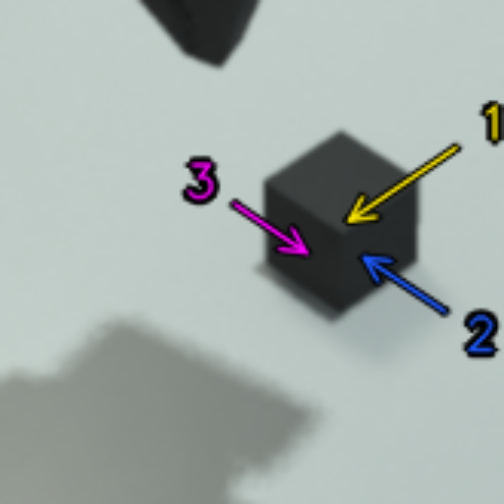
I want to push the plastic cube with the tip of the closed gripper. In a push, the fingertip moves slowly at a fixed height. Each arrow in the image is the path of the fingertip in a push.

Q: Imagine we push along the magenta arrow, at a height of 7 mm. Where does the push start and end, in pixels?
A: From (234, 204) to (305, 252)

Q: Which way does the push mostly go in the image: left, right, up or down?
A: right

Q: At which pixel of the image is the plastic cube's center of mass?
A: (341, 221)

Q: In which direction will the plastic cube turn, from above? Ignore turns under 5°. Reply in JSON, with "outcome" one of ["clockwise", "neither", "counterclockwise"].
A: {"outcome": "counterclockwise"}
